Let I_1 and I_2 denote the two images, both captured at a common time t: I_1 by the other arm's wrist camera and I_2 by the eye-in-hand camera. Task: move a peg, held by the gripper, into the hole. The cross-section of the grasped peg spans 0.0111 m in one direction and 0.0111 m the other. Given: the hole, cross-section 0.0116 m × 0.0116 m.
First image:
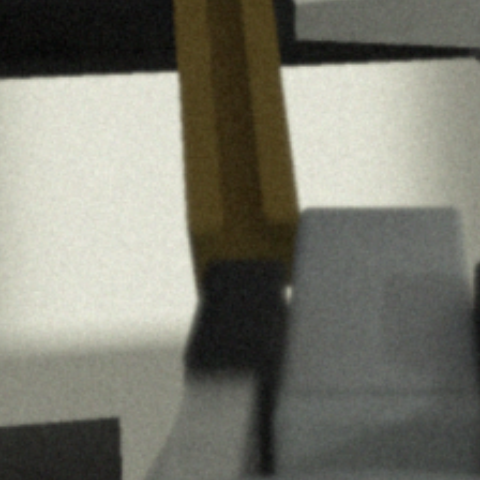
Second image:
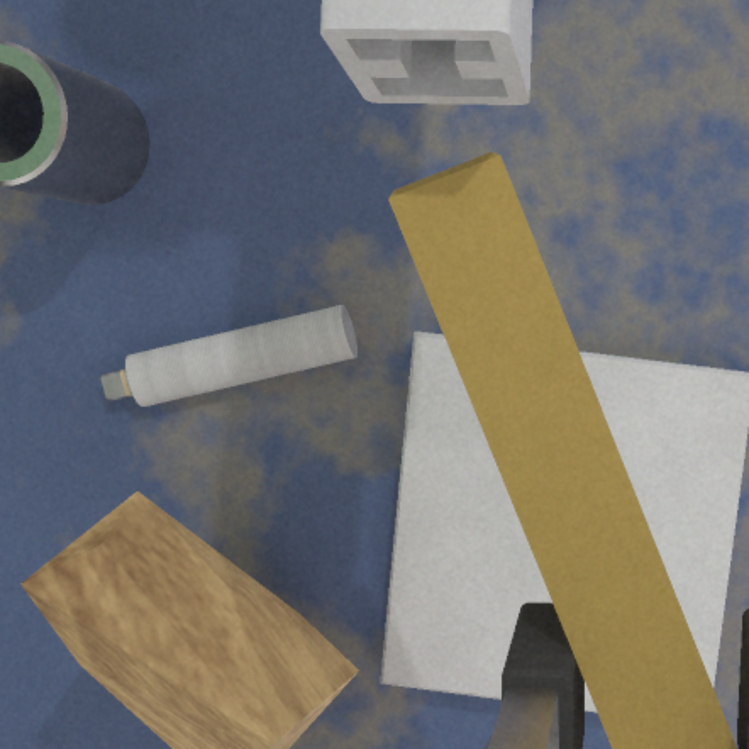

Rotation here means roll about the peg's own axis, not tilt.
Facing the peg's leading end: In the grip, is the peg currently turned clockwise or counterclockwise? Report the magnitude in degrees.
4 deg counterclockwise
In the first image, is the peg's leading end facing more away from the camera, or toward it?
toward
